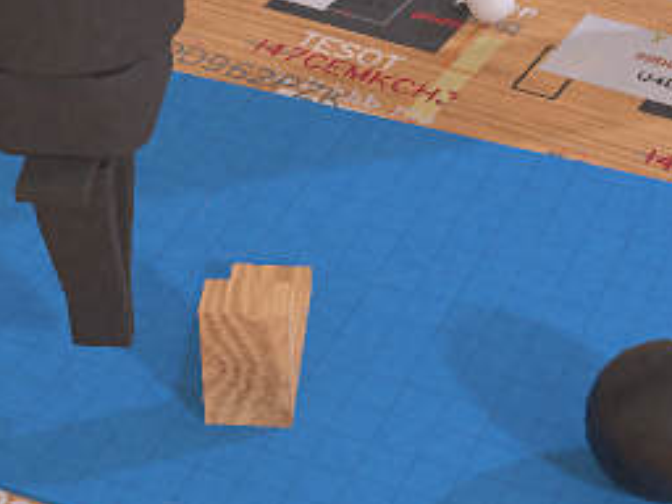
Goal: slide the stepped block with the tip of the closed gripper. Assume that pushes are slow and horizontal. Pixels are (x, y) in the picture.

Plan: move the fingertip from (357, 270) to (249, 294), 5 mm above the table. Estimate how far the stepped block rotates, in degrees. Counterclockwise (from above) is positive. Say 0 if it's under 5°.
34
